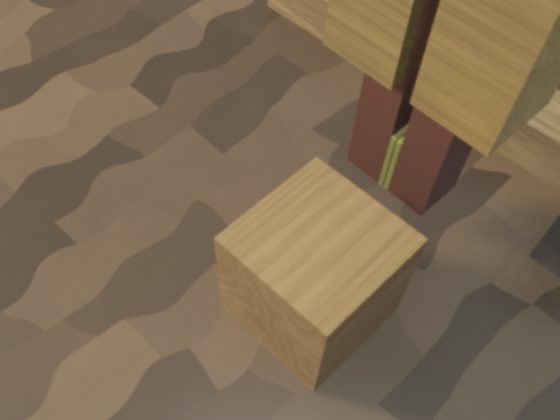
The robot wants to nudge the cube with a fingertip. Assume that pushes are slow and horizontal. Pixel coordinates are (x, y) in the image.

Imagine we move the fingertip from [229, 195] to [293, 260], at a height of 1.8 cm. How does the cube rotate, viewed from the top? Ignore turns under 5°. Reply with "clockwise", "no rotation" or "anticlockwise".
no rotation
